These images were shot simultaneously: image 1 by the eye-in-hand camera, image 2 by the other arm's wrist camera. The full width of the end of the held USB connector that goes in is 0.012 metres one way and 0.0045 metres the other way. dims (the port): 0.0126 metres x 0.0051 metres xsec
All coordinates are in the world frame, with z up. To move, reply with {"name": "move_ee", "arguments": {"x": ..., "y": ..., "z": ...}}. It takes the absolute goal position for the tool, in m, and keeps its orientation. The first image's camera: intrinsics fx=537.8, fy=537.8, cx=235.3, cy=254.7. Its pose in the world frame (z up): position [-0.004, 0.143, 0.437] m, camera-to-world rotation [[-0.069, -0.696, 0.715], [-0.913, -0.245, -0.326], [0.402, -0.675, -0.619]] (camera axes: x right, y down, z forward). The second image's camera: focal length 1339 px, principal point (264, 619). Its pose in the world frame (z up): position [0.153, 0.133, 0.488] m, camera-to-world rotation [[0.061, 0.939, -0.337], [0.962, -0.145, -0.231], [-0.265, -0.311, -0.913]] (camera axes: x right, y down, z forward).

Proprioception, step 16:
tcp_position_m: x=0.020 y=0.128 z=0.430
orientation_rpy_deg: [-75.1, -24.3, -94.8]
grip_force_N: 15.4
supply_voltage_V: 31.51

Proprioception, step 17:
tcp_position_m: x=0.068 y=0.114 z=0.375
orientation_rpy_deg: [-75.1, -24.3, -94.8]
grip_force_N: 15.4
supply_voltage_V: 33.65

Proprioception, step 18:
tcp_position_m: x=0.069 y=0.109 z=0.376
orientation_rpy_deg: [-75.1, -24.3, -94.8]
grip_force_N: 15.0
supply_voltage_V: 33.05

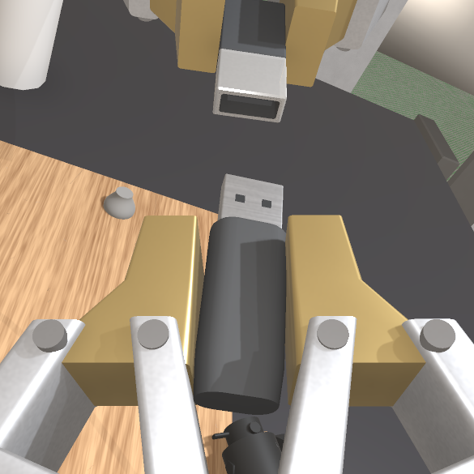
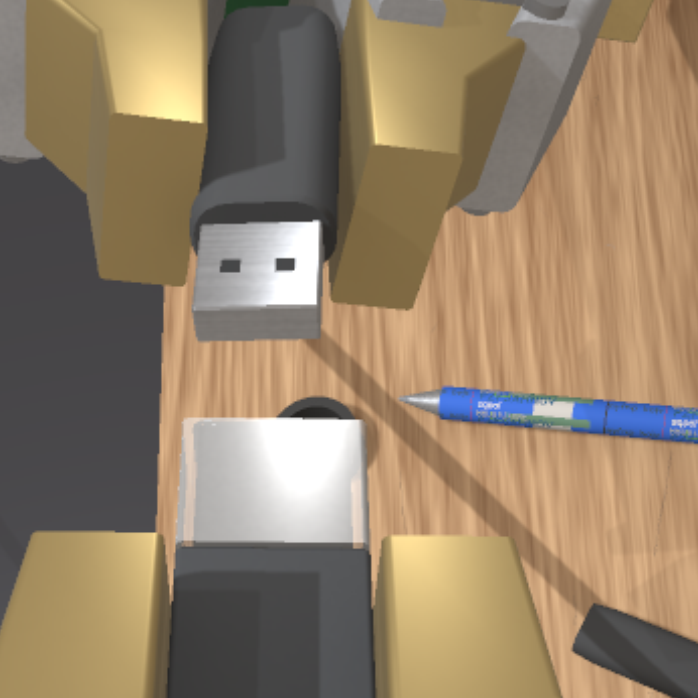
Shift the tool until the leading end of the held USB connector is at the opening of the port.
{"name": "move_ee", "arguments": {"x": 0.086, "y": 0.112, "z": 0.384}}

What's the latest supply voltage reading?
33.05 V

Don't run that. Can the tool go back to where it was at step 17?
{"name": "move_ee", "arguments": {"x": 0.068, "y": 0.114, "z": 0.375}}
